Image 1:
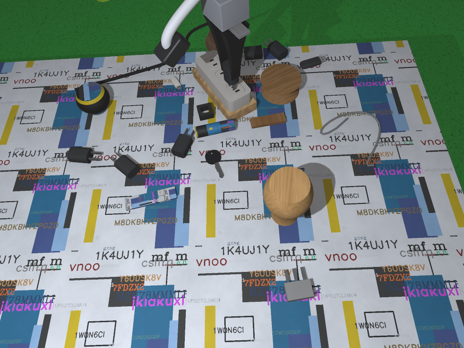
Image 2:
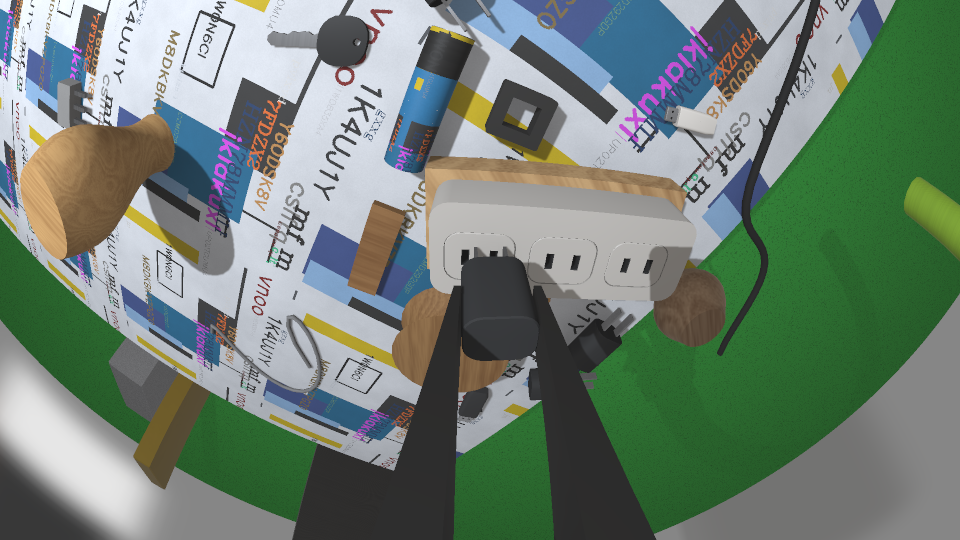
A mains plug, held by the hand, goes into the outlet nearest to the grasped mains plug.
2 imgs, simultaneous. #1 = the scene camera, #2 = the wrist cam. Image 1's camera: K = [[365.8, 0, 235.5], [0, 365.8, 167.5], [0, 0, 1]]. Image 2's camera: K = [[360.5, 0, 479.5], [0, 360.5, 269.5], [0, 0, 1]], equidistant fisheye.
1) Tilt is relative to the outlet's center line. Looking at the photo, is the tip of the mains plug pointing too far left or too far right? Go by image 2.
It's pointing too far left.

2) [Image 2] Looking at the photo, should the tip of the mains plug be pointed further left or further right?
It should be pointed further right.

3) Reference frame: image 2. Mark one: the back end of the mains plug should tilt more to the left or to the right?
left

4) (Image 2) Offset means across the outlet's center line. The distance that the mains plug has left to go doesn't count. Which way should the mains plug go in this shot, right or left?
It should go left.

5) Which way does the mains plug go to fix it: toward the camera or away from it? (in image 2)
Away from the camera, 3.1 mm.

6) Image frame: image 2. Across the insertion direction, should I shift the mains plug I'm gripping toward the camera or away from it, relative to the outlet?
I should shift it away from the camera.

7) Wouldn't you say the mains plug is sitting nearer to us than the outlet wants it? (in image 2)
Yes
